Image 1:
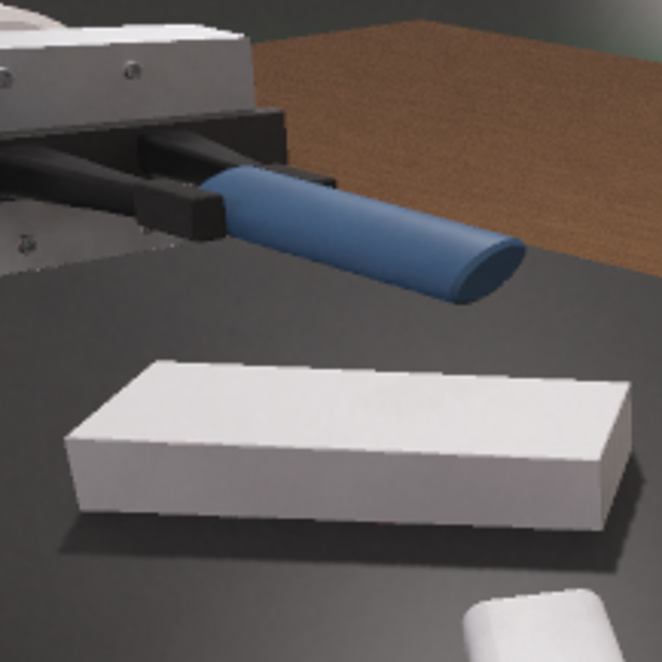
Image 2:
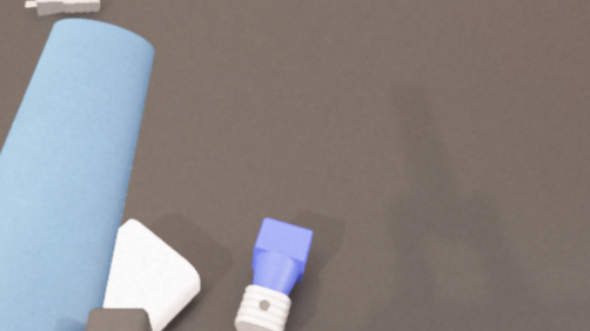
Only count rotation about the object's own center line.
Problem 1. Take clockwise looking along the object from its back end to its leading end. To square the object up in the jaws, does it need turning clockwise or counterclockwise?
Counterclockwise

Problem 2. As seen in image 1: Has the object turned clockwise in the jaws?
No

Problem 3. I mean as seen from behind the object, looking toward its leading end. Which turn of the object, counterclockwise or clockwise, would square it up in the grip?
Counterclockwise
